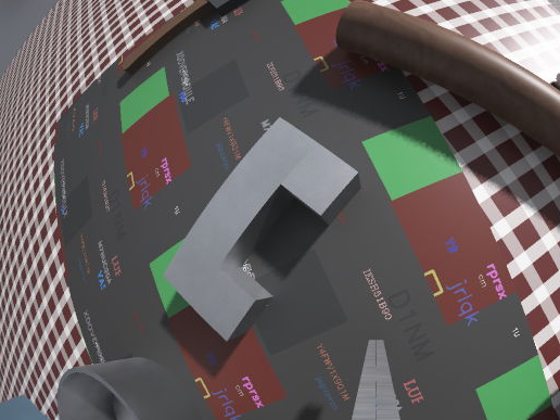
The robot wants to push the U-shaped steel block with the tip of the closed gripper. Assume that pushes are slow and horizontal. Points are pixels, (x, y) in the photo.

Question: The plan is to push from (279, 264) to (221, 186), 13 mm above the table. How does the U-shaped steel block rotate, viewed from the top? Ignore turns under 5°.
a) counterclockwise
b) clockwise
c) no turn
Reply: b
